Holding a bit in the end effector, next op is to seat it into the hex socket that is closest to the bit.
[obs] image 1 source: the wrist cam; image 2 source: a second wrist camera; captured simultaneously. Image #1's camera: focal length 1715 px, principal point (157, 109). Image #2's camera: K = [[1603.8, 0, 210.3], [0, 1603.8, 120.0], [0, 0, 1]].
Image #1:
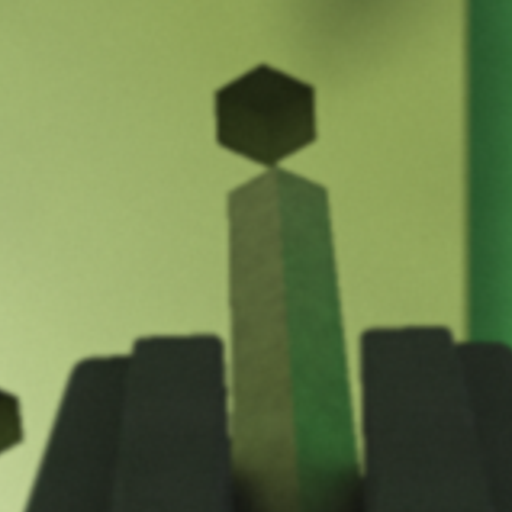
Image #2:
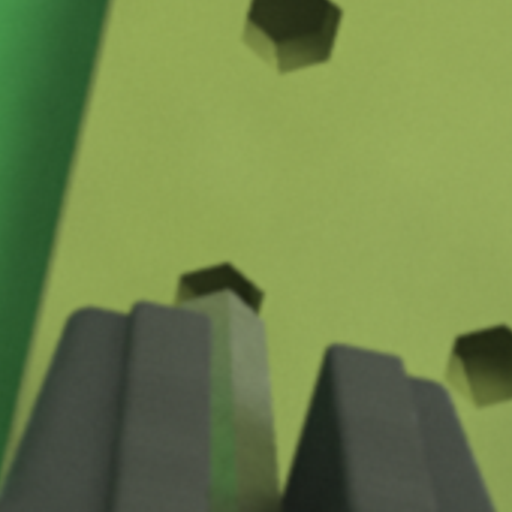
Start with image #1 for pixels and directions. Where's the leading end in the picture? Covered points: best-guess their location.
(278, 210)
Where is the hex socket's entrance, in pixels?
(265, 116)
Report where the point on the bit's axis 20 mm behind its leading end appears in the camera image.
(288, 361)
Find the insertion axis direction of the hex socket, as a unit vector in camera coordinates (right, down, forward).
[0.04, -0.41, 0.91]
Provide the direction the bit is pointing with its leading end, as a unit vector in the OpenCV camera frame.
[0.03, -0.47, 0.88]
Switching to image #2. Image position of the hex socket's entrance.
(216, 305)
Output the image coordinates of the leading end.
(217, 332)
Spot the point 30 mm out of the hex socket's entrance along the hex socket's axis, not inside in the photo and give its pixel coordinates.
(216, 465)
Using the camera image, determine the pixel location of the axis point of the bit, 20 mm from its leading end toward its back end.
(218, 428)
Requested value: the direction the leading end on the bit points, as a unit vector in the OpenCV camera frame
[0.00, -0.26, 0.97]
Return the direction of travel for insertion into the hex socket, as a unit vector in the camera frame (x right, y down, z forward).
[0.00, -0.33, 0.95]
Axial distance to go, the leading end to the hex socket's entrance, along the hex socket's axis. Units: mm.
11.9 mm
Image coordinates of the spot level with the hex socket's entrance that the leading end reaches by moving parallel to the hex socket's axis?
(217, 278)
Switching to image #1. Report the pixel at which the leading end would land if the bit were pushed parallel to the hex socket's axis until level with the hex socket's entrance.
(275, 147)
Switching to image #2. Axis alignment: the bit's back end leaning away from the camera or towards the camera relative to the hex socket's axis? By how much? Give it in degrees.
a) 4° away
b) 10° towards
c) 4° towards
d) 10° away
c
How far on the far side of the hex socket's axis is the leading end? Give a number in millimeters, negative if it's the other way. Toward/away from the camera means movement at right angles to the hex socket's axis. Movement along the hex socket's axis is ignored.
-3.0
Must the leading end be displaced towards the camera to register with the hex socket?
no
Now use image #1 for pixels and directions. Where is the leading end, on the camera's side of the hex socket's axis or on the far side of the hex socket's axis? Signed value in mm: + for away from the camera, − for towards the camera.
2.9
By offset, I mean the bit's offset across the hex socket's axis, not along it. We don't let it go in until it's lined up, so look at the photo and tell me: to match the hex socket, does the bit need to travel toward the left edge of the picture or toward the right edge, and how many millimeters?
Toward the left edge, 0.7 mm
